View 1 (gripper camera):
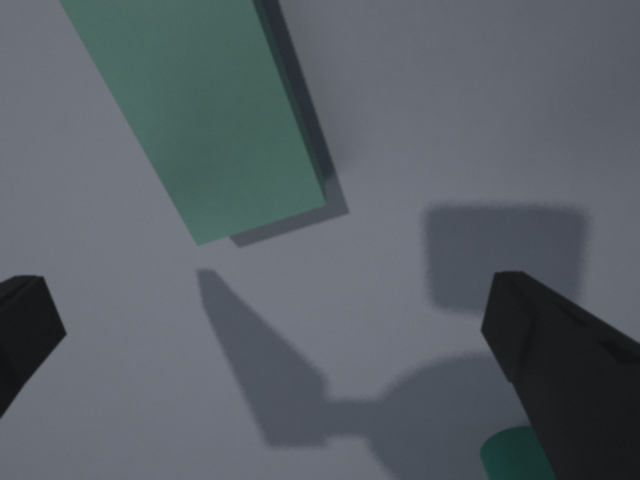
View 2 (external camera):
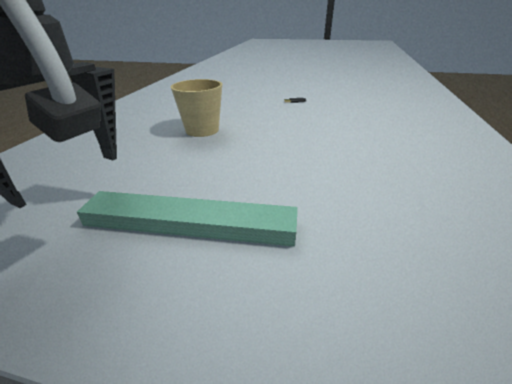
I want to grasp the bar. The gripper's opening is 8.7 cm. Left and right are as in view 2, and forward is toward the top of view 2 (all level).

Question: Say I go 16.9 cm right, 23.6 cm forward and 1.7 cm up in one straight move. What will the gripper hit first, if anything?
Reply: Nothing
